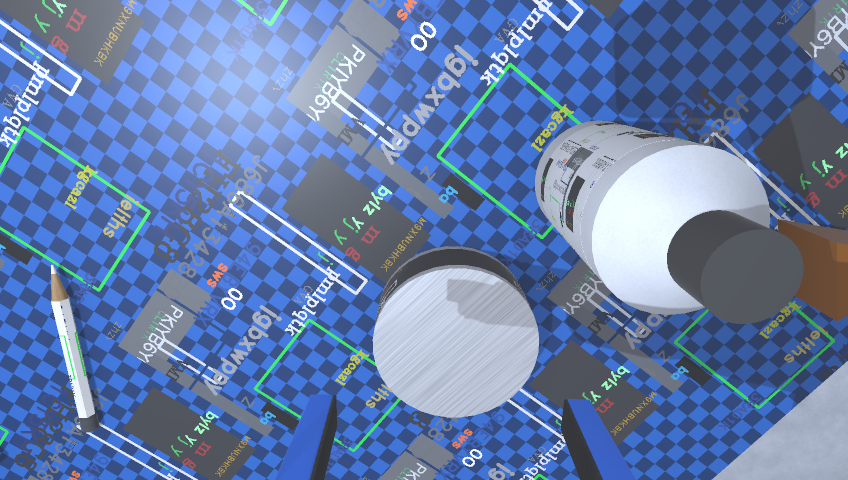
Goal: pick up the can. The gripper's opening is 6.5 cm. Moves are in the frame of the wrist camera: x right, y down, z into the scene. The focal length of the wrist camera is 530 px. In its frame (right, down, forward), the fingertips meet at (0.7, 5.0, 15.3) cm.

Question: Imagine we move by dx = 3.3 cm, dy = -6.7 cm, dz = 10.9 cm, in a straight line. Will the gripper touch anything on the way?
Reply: Yes

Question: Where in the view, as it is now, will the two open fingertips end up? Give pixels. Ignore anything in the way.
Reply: (441, 203) and (572, 206)

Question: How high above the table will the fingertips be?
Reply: 2.2 cm

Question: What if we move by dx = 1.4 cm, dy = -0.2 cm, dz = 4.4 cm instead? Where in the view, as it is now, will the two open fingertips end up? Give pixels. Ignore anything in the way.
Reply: (393, 366) and (568, 369)

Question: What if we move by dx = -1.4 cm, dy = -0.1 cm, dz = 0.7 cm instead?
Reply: (295, 398) and (510, 401)
